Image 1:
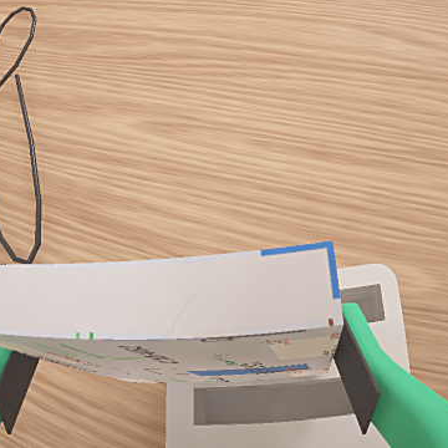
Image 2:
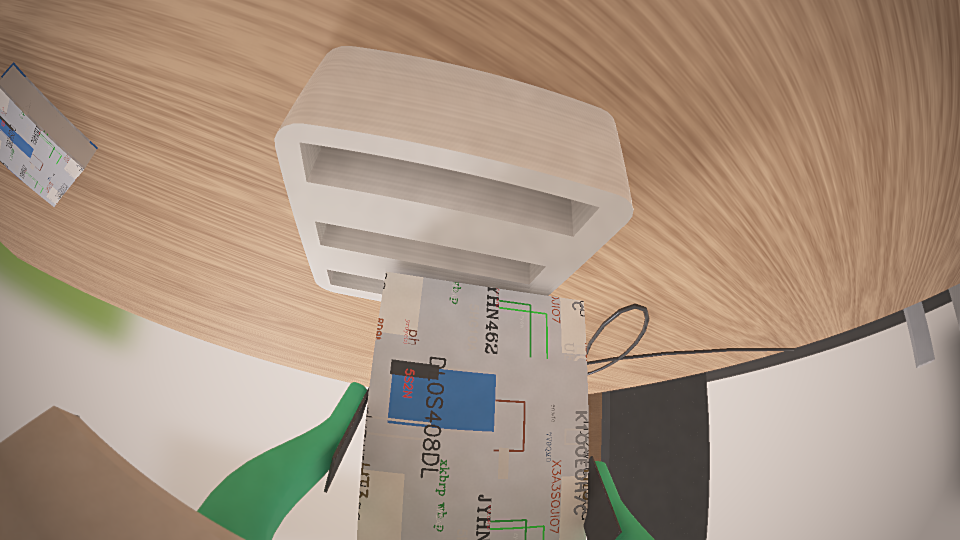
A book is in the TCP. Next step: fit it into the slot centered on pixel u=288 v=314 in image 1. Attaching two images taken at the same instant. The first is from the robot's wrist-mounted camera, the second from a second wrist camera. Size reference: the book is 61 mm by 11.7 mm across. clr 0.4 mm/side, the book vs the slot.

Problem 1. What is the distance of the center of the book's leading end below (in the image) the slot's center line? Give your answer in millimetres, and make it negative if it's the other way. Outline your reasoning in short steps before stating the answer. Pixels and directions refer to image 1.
Leading end at [227, 363], slot at [288, 314]
Gap along the axis ≈ 2.5 mm
Pushed straight in, it lands at [228, 364]
Its miss has a component of 45.2 px toward the bottom of the picture
Scale that way ≈ 3.01 px/mm
Offset = 45.2 / 3.01 = 15.0 mm
Answer: 15.0
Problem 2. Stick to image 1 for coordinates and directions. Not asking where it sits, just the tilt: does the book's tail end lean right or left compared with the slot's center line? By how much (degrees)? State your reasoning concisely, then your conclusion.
Leading end at [227, 363]
50 mm back along its center line: [185, 340]
If it were straight, that would be at [193, 340]
The difference has a component of 8.0 px left
At about 4.63 px/mm, that's 8.0 / 4.63 = 1.7 mm
Its tail end leans asin(1.7 / 50) = 2° that way, so its leading end points right
Answer: 2° left
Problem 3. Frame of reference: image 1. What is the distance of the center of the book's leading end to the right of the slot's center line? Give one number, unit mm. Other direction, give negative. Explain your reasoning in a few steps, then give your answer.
Leading end at [227, 363], slot at [288, 314]
Gap along the axis ≈ 2.5 mm
Pushed straight in, it lands at [228, 364]
Its miss has a component of 62.3 px left
Scale that way ≈ 3.16 px/mm
Offset = 62.3 / 3.16 = 19.7 mm
Answer: -19.7
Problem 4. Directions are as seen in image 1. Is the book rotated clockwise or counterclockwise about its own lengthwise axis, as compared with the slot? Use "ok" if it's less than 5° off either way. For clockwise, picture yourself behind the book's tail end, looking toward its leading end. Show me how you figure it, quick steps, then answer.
Across its leading end, its midline runs from [226, 345] to [227, 381]
Matched to the slot, that would run from [226, 345] to [227, 381]
So it's rolled about 0°
Answer: ok
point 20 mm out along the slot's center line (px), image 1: [286, 300]
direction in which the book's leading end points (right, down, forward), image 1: [0.26, 0.58, 0.77]
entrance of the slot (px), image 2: [417, 294]
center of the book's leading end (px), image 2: [485, 294]
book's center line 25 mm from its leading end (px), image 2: [482, 376]
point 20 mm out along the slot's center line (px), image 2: [409, 351]
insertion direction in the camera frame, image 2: [0.08, -0.89, 0.45]
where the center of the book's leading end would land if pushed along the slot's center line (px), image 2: [486, 287]
